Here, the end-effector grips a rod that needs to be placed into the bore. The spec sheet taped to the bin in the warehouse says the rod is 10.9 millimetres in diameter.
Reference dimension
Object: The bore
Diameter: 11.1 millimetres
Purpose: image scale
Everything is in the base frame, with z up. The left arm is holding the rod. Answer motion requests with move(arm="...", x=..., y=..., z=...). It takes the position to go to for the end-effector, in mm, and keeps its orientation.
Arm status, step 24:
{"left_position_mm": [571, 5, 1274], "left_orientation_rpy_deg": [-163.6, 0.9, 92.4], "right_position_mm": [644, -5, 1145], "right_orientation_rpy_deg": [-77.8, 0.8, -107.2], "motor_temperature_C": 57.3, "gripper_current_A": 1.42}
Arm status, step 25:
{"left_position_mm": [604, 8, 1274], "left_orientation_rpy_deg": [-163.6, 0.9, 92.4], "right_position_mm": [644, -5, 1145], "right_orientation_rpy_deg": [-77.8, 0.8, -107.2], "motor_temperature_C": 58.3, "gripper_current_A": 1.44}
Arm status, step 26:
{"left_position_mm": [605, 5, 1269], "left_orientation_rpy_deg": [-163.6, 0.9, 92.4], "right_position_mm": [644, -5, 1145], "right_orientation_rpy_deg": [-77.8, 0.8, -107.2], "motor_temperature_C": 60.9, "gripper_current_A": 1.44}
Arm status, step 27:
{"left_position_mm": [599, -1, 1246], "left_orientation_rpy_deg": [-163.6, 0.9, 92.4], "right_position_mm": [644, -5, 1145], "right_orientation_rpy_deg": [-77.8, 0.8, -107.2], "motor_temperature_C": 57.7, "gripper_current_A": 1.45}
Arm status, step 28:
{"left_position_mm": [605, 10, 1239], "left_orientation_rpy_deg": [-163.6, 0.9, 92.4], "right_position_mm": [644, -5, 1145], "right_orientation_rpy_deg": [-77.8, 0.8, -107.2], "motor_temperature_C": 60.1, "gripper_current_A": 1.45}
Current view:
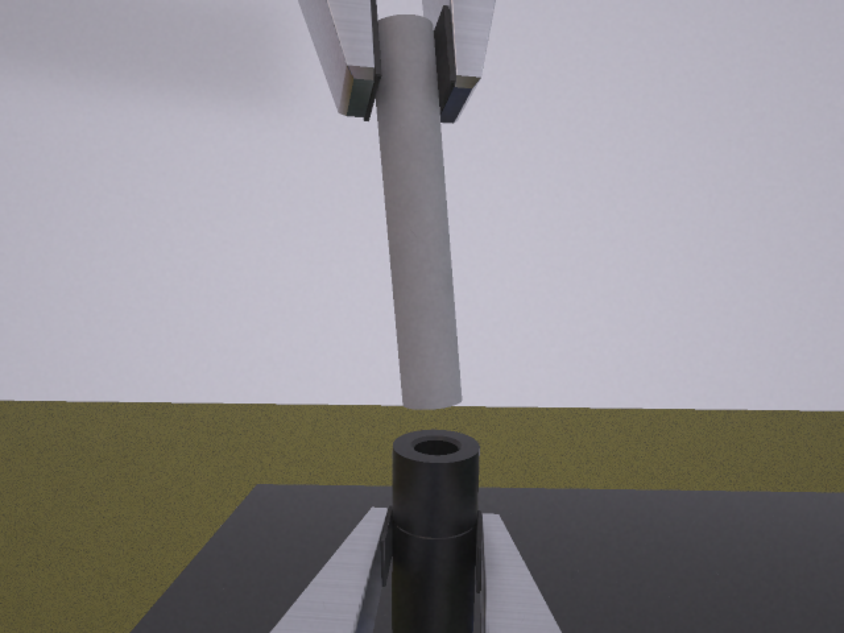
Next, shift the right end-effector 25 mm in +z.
move(arm="right", x=644, y=-5, z=1170)
